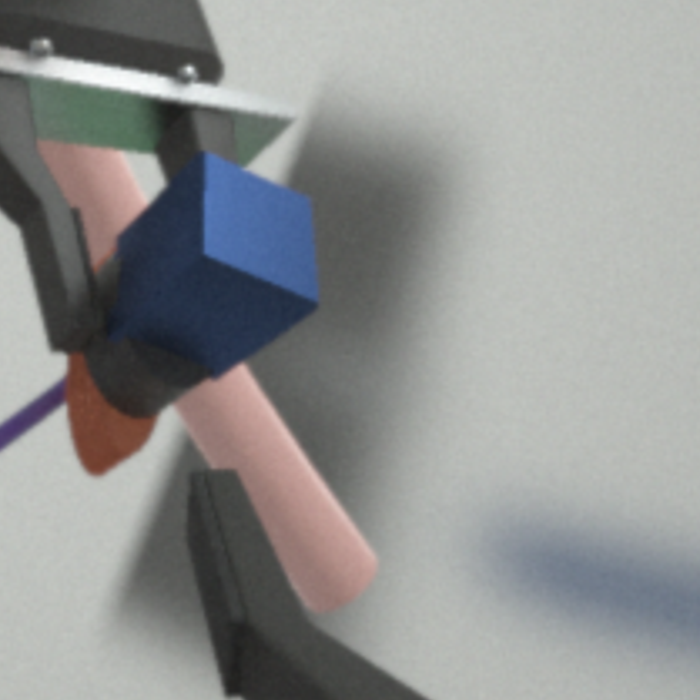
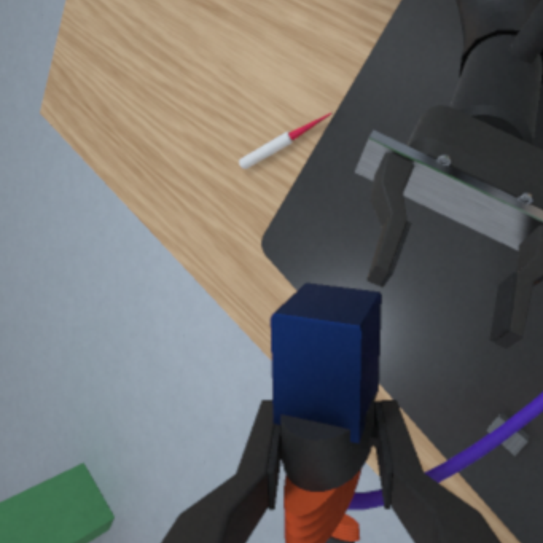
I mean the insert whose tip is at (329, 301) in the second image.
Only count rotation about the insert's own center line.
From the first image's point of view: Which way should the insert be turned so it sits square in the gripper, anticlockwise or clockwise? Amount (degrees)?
19 deg anticlockwise

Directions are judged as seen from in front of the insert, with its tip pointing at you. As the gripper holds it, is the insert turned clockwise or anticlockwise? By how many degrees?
19 deg clockwise

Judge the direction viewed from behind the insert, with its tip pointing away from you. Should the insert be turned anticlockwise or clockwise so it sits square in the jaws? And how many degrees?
19 deg clockwise

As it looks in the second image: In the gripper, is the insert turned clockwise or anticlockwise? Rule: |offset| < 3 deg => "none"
clockwise
